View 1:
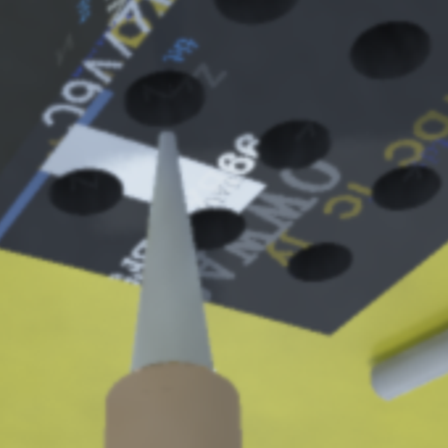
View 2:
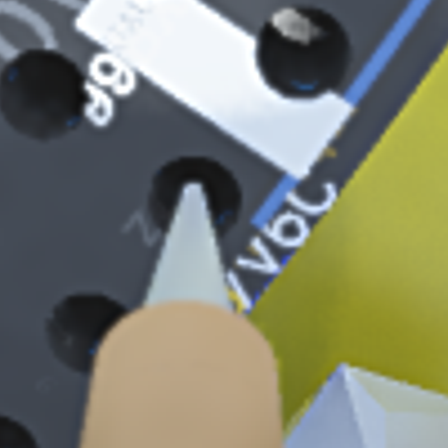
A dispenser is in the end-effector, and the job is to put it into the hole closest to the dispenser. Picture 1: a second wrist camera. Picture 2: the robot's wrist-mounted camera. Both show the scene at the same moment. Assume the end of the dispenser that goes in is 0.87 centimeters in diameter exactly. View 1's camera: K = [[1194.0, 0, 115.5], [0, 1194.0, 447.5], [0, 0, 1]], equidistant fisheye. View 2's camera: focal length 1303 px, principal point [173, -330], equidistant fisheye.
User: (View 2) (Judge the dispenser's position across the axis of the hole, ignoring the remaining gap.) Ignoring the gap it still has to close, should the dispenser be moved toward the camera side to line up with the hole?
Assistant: No
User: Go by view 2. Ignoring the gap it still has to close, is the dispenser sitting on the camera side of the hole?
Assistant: Yes
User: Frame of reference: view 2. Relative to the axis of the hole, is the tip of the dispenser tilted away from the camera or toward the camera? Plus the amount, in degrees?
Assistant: Toward, 4°
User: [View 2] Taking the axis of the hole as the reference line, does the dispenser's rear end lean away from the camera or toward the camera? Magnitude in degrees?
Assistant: Away, 4°
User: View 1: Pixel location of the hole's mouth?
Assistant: [164, 99]
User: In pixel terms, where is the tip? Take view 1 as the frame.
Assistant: [167, 136]
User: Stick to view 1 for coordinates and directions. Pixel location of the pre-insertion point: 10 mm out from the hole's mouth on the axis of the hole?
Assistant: [174, 164]
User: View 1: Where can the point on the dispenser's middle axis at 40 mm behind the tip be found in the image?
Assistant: [173, 428]
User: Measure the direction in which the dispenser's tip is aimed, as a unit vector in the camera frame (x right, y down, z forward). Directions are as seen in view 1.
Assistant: [0.01, -0.85, 0.53]
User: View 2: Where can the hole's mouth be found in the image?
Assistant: [194, 200]
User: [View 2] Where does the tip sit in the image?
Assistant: [192, 191]
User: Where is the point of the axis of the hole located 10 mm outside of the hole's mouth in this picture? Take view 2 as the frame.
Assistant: [184, 230]
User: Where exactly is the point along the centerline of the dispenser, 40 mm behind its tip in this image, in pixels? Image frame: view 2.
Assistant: [184, 396]
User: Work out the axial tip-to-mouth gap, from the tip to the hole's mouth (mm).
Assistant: 4 mm
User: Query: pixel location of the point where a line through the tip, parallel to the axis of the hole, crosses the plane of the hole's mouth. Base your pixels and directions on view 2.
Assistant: [196, 180]
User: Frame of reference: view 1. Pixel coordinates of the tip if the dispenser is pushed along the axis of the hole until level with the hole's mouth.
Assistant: [163, 112]
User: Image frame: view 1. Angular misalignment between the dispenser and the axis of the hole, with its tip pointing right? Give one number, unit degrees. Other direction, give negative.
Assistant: 5
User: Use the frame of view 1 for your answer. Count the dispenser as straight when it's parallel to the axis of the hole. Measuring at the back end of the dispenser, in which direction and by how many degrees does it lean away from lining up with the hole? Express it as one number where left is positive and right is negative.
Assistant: +5°
